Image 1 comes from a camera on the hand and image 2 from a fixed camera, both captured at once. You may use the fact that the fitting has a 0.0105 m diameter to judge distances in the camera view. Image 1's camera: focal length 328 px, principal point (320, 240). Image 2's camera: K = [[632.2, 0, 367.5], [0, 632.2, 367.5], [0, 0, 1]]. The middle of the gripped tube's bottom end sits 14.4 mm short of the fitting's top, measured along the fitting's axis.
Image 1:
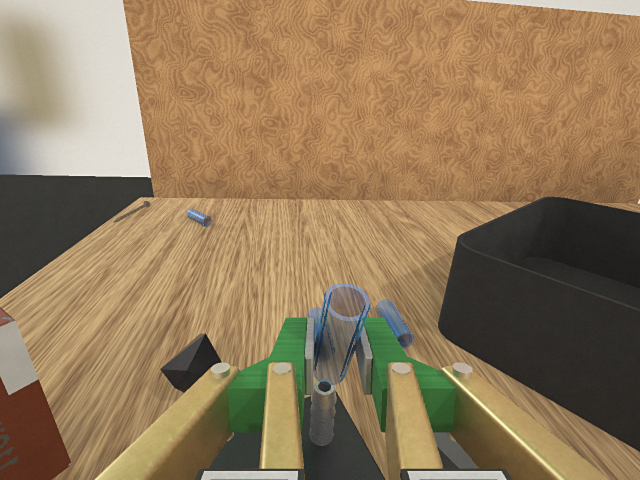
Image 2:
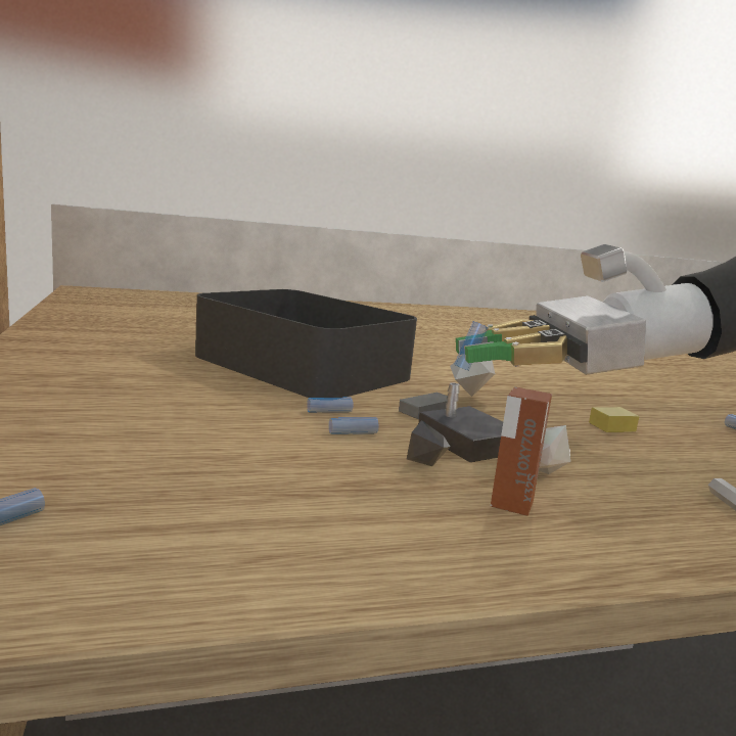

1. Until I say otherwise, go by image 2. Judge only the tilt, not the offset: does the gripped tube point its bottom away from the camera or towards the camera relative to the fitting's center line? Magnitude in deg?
Towards, 10°
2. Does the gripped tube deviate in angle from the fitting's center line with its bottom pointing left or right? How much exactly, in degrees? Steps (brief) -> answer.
Bottom at (461, 367)
30 mm back along its center line: (475, 334)
If it were straight, that would be at (466, 332)
The difference has a component of 10.1 px right
At about 1.22 px/mm, that's 10.1 / 1.22 = 8.3 mm
Its tail end leans asin(8.3 / 30) = 16° that way, so its bottom points left
So: Left, 16°
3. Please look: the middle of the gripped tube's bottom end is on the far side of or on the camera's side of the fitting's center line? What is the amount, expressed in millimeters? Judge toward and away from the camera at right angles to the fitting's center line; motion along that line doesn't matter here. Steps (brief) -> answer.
Image 2: bottom at (461, 367), fitting at (454, 384)
Image 1: bottom at (328, 367), fitting at (324, 386)
Let g be the gap along the axis, d the offset away from image 2's camera, and s the offset to the right in image 2
s ≈ 3.8 mm
In image 2 it looks 14.4 mm out along the axis: 0.97 g + 0.26 d = 14.4
In image 1 it looks 1.2 mm across the axis (right is positive): 0.96 d - 0.26 s = 1.2
Solving: g = 14.2 mm, d = 2.3 mm
So: Far side, 2.3 mm
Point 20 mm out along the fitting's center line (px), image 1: (327, 347)
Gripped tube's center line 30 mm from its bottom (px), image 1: (341, 320)
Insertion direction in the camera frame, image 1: [-0.05, 0.92, 0.40]
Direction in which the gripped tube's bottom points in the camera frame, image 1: [-0.11, 0.74, 0.66]
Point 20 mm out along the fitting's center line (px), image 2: (457, 361)
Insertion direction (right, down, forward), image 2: [-0.10, 0.96, 0.25]
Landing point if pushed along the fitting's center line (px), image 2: (459, 384)
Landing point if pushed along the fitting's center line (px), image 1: (326, 395)
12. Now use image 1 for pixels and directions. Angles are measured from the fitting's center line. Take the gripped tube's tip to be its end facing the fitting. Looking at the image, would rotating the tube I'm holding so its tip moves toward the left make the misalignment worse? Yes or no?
Yes
